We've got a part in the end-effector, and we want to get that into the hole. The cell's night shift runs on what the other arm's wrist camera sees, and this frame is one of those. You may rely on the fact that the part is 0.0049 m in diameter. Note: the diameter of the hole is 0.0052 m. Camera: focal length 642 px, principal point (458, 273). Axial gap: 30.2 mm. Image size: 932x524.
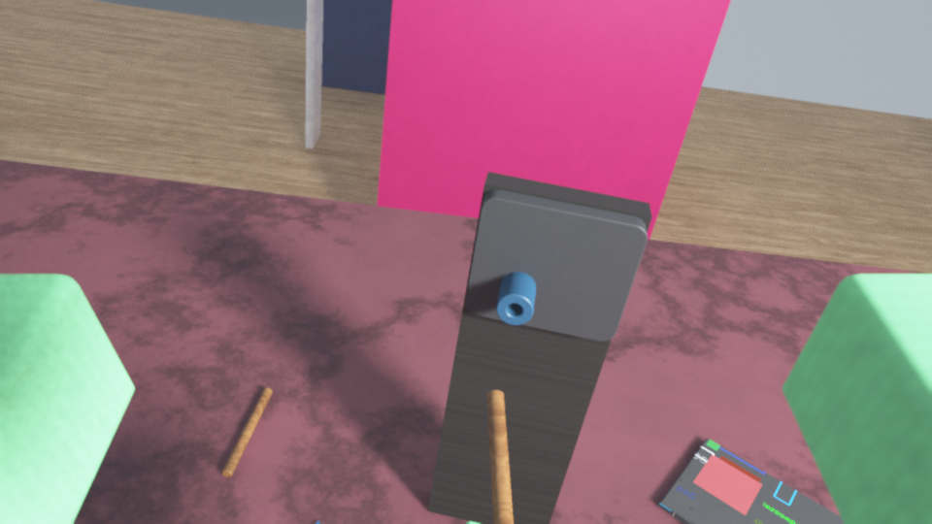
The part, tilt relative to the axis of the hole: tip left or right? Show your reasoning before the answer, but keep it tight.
Tip at (495, 394)
30 mm back along its center line: (501, 487)
If it were straight, that would be at (481, 472)
The difference has a component of 21.8 px right
At about 3.89 px/mm, that's 21.8 / 3.89 = 5.6 mm
Its tail end leans asin(5.6 / 30) = 11° that way, so its tip points left
Answer: left

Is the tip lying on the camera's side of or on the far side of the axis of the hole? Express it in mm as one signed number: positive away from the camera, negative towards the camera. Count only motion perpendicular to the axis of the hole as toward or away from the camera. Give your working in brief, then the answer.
Tip at (495, 394), hole at (514, 310)
Gap along the axis ≈ 30.2 mm
Pushed straight in, it lands at (505, 333)
Its miss has a component of 24.4 px away from the camera
Scale that way ≈ 2.46 px/mm
Offset = 24.4 / 2.46 = 9.9 mm
Answer: +9.9

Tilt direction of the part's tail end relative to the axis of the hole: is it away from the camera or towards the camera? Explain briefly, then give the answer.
Tip at (495, 394)
30 mm back along its center line: (501, 487)
If it were straight, that would be at (481, 472)
The difference has a component of 14.0 px away from the camera
At about 2.65 px/mm, that's 14.0 / 2.65 = 5.3 mm
Its tail end leans asin(5.3 / 30) = 10° that way, so its tip points towards the camera
Answer: away

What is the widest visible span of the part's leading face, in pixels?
13 px

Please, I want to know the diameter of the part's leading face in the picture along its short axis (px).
8 px

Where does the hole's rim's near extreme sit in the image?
(515, 304)

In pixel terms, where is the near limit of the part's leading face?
(496, 389)

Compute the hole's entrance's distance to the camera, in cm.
21.1 cm

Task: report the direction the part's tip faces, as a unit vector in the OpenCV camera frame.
[-0.01, -0.67, 0.74]
